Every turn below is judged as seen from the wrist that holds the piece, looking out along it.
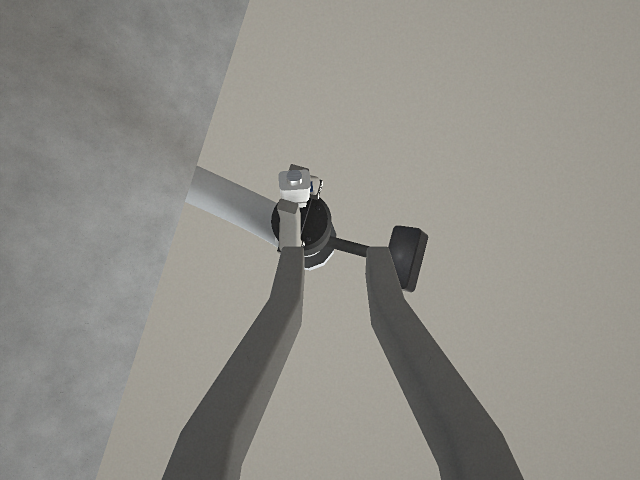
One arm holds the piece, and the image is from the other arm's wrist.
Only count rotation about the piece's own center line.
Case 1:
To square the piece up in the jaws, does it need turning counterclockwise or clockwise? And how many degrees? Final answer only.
Counterclockwise, 22°

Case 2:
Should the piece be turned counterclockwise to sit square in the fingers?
Yes
